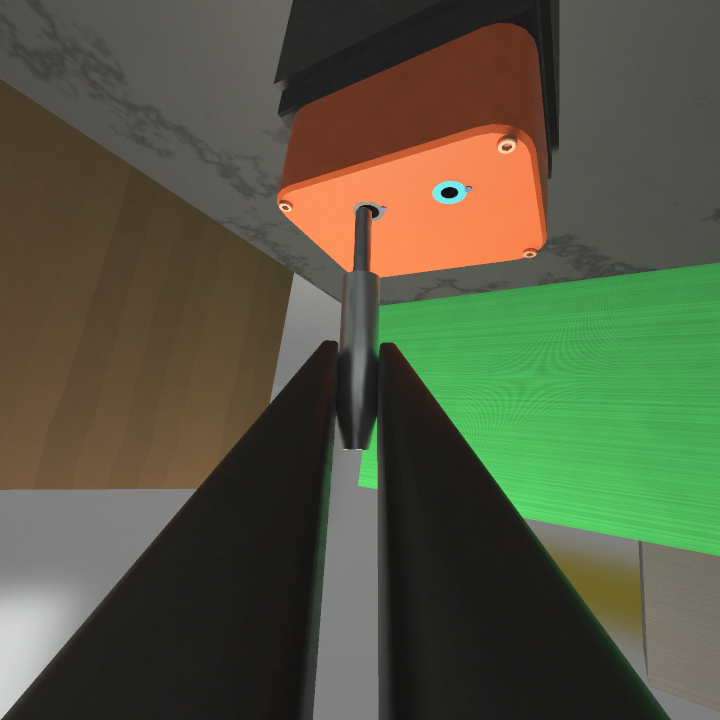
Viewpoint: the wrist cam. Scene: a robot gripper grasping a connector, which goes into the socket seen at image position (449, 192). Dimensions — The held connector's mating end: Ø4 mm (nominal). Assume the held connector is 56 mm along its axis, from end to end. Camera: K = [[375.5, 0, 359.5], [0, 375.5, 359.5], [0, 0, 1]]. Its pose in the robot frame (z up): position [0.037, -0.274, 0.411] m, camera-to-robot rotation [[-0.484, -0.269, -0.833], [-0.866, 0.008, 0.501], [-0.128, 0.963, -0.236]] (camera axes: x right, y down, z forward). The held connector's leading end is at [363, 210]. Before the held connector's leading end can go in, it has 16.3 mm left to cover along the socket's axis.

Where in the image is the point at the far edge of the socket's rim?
[448, 198]
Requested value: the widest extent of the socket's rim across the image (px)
18
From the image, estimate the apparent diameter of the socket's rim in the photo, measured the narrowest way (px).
12
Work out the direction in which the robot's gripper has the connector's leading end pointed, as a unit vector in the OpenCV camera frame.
[0.03, -0.97, 0.24]
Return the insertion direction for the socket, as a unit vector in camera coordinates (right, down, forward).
[0.13, -0.96, 0.24]
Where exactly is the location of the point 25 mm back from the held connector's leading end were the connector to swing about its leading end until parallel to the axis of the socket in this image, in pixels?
[349, 307]
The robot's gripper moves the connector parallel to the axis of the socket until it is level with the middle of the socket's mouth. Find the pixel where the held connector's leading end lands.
[372, 154]
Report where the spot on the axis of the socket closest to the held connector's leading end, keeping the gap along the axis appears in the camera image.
[445, 244]
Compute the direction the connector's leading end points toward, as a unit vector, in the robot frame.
[0.04, 0.08, -1.00]
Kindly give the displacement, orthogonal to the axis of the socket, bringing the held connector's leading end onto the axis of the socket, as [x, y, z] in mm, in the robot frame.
[-20.1, -14.0, 0.0]
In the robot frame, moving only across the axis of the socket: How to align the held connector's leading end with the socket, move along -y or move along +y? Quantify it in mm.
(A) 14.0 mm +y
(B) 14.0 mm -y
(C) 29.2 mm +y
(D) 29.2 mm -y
B
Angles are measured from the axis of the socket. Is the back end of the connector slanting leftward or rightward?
It slants rightward.
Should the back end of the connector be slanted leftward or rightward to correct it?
It should be slanted leftward.
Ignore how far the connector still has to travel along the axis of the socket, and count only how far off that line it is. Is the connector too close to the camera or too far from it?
Too close
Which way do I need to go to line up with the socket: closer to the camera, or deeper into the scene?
Deeper into the scene.
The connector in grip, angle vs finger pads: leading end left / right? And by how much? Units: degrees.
0°
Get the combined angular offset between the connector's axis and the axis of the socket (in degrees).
5
